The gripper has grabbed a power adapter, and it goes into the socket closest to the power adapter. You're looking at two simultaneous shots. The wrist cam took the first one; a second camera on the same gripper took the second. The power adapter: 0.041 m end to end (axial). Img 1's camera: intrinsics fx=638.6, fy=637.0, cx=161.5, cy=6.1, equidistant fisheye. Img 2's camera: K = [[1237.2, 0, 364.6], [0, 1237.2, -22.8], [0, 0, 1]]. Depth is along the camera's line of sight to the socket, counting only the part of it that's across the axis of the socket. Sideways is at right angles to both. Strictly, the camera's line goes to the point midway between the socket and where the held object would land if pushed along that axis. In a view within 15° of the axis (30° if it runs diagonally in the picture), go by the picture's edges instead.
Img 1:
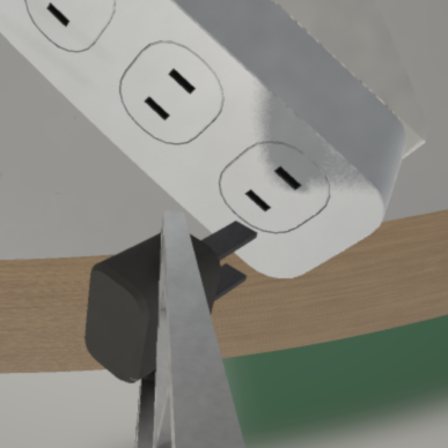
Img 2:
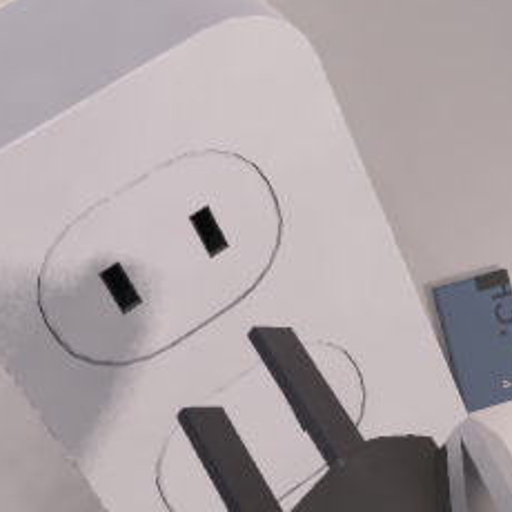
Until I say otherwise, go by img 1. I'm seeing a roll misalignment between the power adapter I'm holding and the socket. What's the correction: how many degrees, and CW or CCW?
34.1° CW
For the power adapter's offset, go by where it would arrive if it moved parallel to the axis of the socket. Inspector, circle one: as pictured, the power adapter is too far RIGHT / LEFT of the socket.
Right
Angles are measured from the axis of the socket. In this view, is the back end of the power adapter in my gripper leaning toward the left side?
Yes
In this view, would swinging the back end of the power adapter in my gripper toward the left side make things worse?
Yes
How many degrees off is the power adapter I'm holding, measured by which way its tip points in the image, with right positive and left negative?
18.8°
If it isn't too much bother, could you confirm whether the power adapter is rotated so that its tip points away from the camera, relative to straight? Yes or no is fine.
Yes
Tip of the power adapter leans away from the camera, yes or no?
Yes
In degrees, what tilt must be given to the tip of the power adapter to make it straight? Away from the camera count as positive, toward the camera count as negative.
-7.5°
